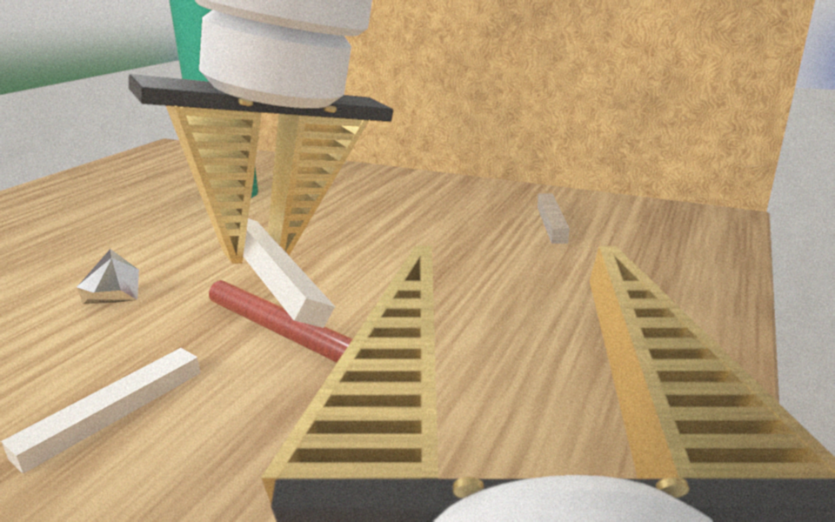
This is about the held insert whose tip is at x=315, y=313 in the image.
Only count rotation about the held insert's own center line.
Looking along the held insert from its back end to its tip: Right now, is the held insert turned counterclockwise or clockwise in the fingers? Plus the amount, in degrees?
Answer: 22° counterclockwise
